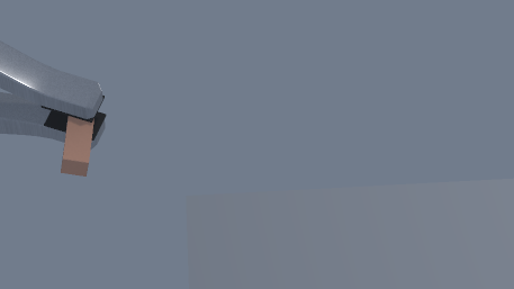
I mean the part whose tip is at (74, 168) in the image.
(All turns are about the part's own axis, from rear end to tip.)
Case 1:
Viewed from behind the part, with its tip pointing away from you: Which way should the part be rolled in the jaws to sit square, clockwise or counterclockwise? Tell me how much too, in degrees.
clockwise, 10°
